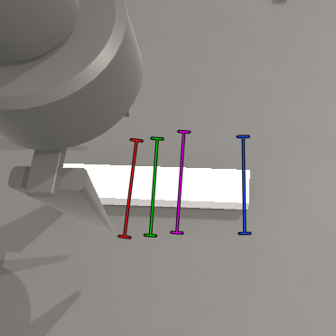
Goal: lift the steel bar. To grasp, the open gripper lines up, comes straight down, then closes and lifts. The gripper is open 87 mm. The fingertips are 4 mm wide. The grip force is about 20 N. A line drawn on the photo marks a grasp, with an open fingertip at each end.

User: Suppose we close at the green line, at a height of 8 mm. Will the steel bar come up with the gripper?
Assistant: Yes
